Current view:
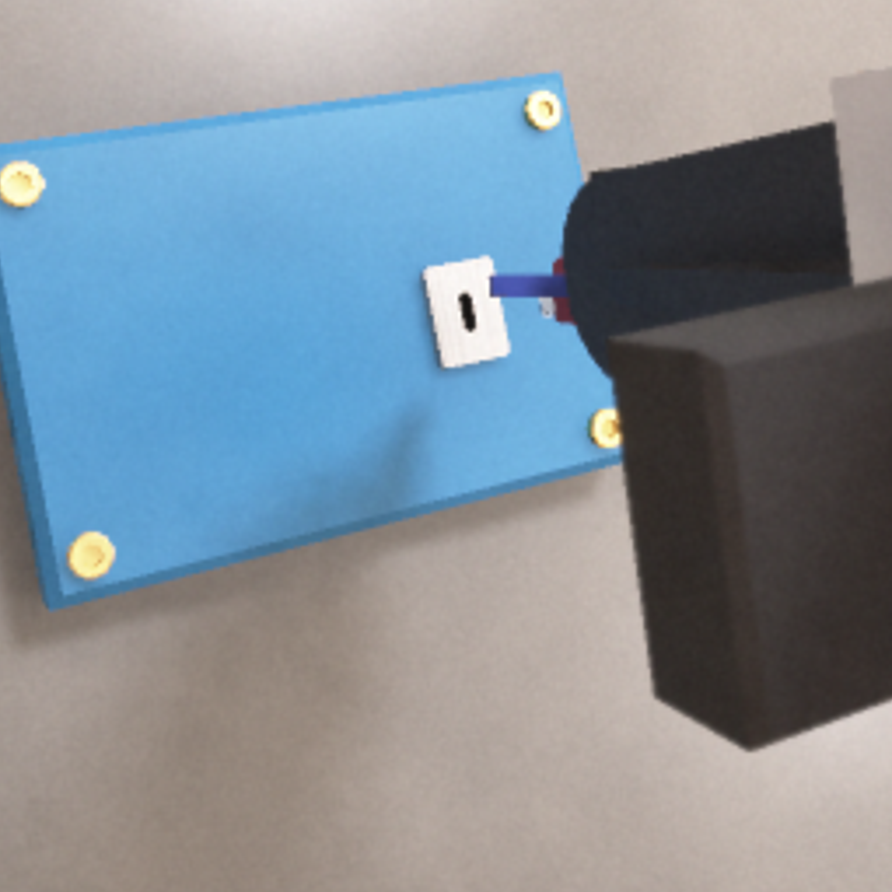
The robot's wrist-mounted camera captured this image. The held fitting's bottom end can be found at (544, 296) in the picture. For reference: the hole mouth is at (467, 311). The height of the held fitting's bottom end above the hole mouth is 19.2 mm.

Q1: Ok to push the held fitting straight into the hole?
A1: No. Swing the held fitting's rear end 2 degrees away from the viewer, pivoting on its leading end. Turn it 11 degrees anticlockwise, as seen from its rear end. Shift the held fitting 1.1 mm toward the viewer. Then guide it straight in.
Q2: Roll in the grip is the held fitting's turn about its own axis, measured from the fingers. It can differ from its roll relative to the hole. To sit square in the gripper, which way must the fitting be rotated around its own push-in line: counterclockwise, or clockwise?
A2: It must be rotated counterclockwise, by 11 degrees.
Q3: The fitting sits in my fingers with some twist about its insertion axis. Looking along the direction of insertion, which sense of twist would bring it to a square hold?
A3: Counterclockwise
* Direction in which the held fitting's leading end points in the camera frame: [-0.30, 0.09, 0.95]
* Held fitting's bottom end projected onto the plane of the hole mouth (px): (474, 309)
